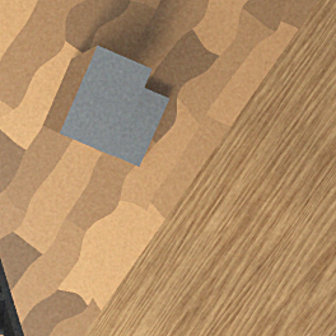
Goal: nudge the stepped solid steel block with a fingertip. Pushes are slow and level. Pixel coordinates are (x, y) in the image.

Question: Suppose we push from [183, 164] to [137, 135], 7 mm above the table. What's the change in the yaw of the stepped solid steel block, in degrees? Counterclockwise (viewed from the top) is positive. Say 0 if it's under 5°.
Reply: 0
